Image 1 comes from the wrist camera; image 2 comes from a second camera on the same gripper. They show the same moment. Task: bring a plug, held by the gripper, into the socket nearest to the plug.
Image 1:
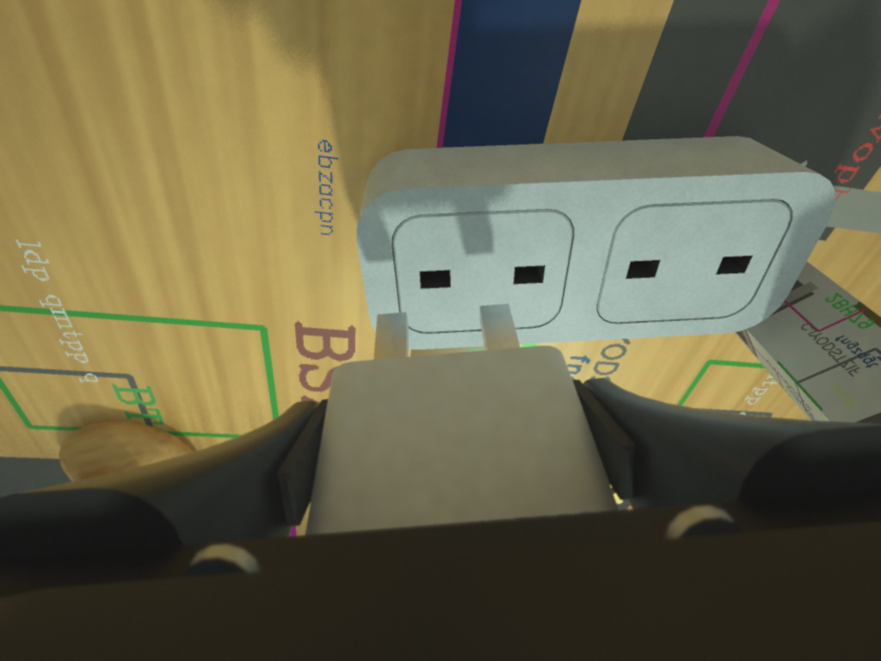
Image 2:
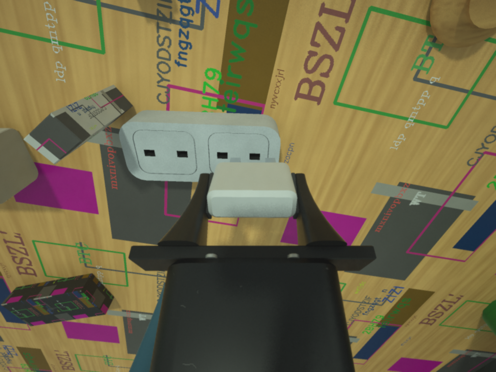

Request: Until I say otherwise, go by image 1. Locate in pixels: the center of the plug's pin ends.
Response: (443, 314)

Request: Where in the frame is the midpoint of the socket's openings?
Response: (482, 277)

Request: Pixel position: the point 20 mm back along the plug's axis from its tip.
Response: (449, 383)

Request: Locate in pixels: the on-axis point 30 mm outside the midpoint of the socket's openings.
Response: (501, 365)

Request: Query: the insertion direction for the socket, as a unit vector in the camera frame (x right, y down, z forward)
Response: [-0.06, -0.63, 0.77]

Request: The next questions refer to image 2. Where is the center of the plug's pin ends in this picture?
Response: (252, 160)

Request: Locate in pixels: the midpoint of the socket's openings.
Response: (238, 156)

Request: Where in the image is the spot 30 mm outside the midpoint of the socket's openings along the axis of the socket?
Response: (236, 179)

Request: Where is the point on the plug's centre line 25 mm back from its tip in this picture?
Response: (252, 179)

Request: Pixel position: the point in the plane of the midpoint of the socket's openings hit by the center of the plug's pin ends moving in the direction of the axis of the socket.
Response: (252, 153)

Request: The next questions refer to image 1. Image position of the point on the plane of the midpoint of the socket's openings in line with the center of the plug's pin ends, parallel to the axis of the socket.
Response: (441, 288)

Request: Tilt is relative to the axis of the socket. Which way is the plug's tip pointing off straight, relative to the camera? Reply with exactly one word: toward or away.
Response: toward

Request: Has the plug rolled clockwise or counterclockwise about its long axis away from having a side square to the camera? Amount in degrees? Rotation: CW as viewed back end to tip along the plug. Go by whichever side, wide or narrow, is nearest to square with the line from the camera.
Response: 0 degrees

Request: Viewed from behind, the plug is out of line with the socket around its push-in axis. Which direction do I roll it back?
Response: Clockwise

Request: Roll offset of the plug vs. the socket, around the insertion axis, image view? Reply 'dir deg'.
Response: ccw 2

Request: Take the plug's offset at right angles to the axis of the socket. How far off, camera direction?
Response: 1.3 mm too far from the camera.

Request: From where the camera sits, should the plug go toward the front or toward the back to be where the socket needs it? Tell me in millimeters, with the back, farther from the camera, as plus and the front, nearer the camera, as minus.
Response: -1.3 mm
